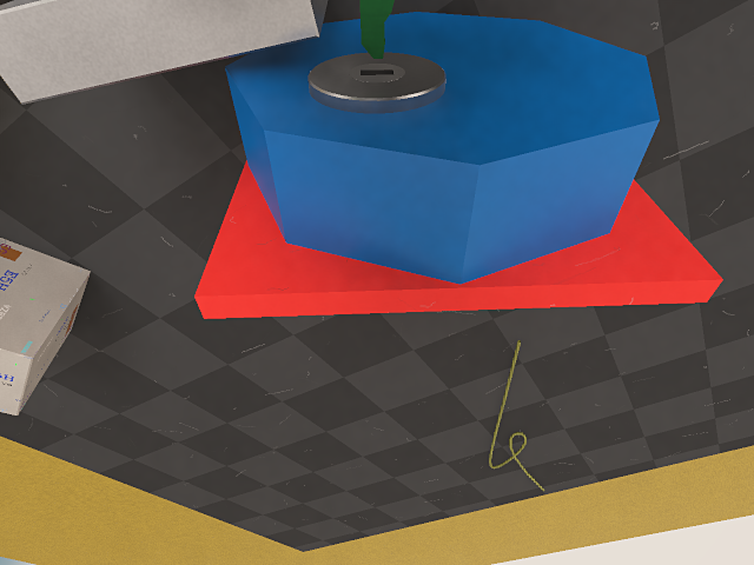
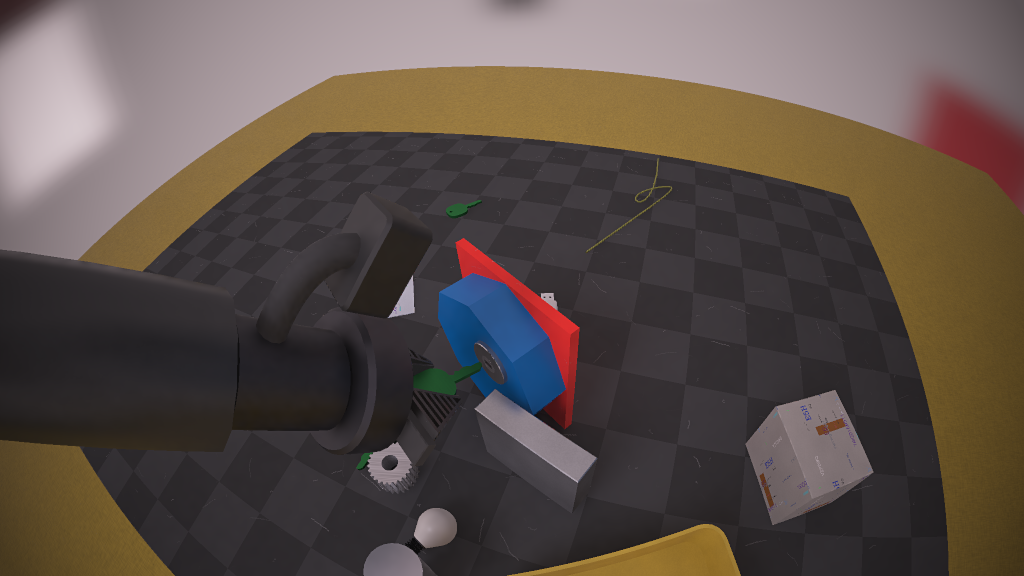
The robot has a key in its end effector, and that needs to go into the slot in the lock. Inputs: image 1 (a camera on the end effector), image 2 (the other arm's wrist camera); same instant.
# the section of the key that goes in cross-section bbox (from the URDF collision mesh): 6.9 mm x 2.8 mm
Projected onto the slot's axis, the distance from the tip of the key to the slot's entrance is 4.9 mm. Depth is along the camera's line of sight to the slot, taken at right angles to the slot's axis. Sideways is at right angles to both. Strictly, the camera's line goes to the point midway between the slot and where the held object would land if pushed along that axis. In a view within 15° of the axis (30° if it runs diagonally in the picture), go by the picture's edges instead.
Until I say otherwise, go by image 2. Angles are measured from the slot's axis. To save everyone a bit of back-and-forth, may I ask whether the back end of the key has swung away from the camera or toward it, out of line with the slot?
Toward
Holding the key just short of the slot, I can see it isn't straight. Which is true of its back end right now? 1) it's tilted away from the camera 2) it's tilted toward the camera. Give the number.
2
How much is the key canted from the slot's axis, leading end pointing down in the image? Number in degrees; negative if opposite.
+6.1
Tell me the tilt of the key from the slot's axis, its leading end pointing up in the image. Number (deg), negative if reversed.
-6.1
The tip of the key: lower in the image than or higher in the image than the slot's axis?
higher
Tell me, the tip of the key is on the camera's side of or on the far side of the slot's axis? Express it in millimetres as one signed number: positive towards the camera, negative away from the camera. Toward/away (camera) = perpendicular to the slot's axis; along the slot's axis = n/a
+4
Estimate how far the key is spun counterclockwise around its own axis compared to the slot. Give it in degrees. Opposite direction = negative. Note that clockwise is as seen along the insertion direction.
-1.8
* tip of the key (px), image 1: (378, 55)
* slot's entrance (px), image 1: (376, 72)
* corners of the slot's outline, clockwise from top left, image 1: (360, 70), (392, 69), (393, 74), (360, 75)
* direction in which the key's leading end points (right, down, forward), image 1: [0.01, 0.58, 0.82]
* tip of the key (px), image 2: (480, 364)
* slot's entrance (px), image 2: (488, 364)
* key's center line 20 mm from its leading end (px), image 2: (453, 377)
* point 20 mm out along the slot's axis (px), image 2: (462, 381)
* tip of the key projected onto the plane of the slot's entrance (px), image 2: (487, 359)
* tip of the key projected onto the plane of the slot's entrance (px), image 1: (378, 79)
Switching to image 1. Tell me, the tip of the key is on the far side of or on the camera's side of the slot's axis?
camera's side
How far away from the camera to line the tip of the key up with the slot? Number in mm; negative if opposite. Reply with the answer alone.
+4
